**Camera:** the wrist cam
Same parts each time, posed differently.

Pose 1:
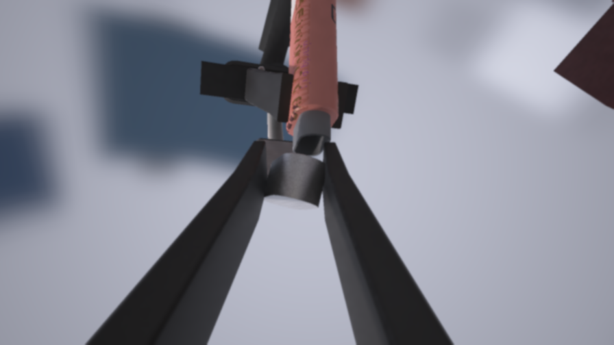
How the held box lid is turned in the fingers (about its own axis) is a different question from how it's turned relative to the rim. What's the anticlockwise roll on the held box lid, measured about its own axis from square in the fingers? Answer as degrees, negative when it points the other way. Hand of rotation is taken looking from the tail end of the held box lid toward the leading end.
-22
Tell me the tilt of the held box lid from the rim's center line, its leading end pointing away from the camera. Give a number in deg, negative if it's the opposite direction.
-3
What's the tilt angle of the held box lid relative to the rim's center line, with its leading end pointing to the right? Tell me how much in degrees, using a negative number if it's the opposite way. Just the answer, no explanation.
13
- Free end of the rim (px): (310, 146)
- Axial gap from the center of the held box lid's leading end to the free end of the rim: 8 mm

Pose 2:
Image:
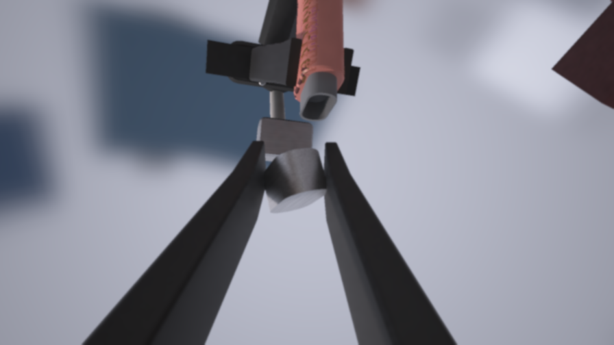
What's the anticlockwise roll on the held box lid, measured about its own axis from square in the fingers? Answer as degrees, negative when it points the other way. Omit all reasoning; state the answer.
-23
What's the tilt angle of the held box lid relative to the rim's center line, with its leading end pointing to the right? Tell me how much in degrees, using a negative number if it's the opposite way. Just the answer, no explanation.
-15
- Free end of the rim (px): (317, 108)
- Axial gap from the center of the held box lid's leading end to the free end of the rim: 24 mm

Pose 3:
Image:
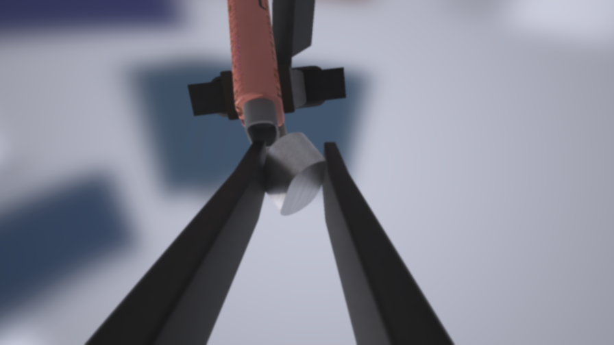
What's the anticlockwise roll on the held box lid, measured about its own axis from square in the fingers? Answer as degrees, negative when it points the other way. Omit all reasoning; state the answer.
-18
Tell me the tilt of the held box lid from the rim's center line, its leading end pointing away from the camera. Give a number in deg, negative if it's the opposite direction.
14
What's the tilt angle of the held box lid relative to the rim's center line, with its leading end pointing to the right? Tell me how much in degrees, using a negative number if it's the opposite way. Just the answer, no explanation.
-25
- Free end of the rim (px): (263, 135)
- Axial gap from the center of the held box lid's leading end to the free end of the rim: 12 mm
